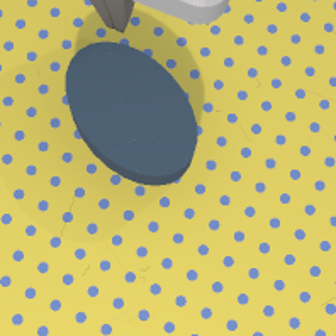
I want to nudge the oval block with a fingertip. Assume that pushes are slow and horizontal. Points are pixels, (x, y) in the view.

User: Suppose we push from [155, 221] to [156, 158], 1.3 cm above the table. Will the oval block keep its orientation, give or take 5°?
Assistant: No.
